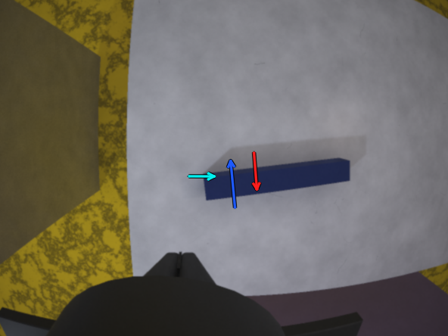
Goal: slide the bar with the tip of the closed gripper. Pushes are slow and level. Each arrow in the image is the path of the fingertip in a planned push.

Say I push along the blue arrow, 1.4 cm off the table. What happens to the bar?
It slides, and turns clockwise by about 25° (seen from above).
